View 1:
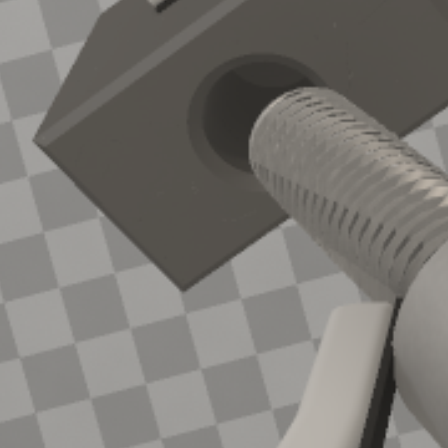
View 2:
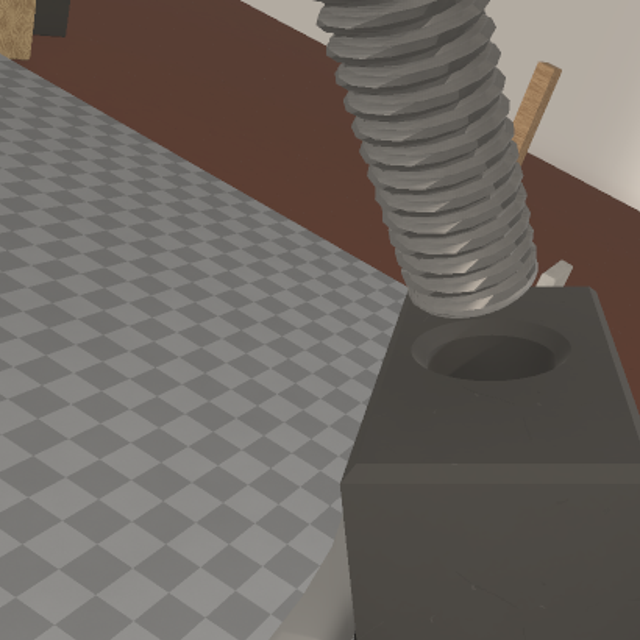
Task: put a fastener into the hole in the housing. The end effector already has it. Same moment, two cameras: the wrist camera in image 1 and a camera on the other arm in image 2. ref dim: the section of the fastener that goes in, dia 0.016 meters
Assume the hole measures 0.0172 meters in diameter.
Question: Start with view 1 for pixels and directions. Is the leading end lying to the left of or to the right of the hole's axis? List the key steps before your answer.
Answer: Leading end at [304, 142], hole at [264, 124]
Gap along the axis ≈ 11.0 mm
Pushed straight in, it lands at [304, 111]
Its miss has a component of 39.5 px right
Scale that way ≈ 7.33 px/mm
Offset = 39.5 / 7.33 = 5.4 mm
=> right
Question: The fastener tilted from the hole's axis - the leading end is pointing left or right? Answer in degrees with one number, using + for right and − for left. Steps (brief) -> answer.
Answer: Leading end at [304, 142]
30 mm back along its center line: [401, 228]
If it were straight, that would be at [303, 249]
The difference has a component of 97.9 px right
At about 9.18 px/mm, that's 97.9 / 9.18 = 10.7 mm
Its back end leans asin(10.7 / 30) = 21° that way, so its leading end points left
=> -21
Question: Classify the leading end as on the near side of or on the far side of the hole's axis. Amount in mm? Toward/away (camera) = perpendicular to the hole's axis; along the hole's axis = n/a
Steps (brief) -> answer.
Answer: View 1: leading end at [304, 142], hole at [264, 124]
View 2: leading end at [474, 278], hole at [491, 346]
Let g be the gap along the axis, d the offset away from view 1's camera, and s the offset to the right in view 1
s ≈ 5.4 mm
In view 1 it looks 1.9 mm out along the axis: 0.38 g + 0.93 d - 0.04 s = 1.9
In view 2 it looks 8.0 mm out along the axis: 0.92 g + 0.26 d - 0.29 s = 8.0
Solving: g = 11.0 mm, d = -2.2 mm
=> 2.2 mm to the near side
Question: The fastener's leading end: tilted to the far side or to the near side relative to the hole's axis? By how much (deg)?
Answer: 4 degrees to the far side
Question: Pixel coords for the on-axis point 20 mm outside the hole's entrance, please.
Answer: [259, 184]
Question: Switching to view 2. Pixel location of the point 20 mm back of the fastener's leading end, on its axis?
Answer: [432, 118]
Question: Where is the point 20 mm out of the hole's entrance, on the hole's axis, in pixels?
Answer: [490, 192]
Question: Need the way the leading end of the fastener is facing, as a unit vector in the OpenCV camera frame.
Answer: [0.18, 0.71, 0.68]
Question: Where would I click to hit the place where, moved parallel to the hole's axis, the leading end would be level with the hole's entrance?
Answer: [475, 364]
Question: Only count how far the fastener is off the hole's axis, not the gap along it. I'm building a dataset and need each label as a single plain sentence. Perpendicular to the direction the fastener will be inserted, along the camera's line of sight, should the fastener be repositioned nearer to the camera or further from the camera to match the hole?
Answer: It should be repositioned further from the camera.
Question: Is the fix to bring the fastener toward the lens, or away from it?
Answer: Away from the lens, 5.5 mm.
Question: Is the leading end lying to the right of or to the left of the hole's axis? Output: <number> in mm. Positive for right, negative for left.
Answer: -2.0
